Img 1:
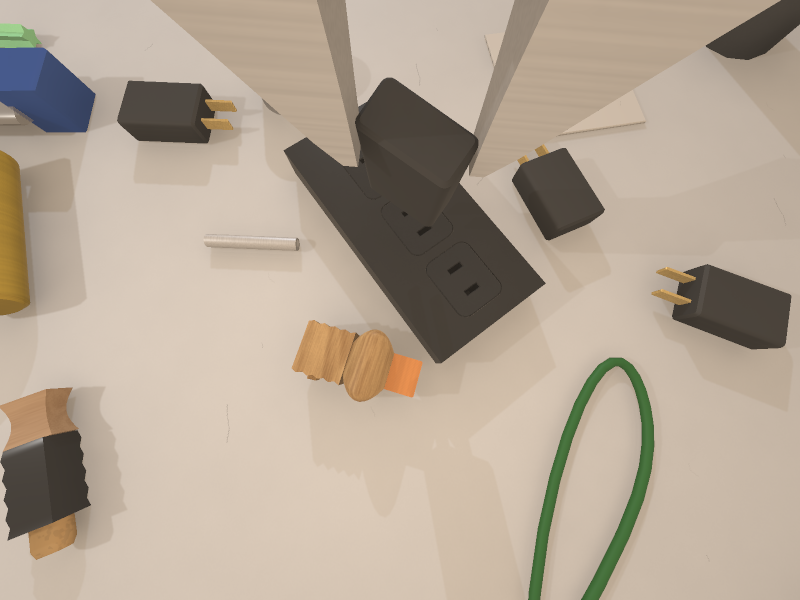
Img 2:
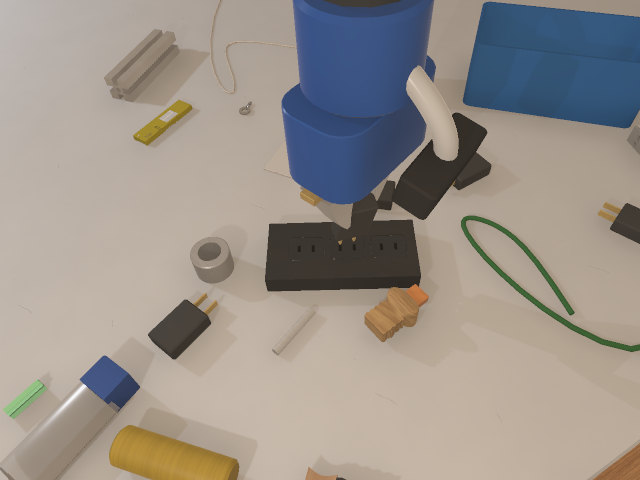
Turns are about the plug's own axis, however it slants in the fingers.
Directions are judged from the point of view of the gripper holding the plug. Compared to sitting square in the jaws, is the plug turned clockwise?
Yes

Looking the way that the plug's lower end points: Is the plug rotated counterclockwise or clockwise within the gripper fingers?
Clockwise
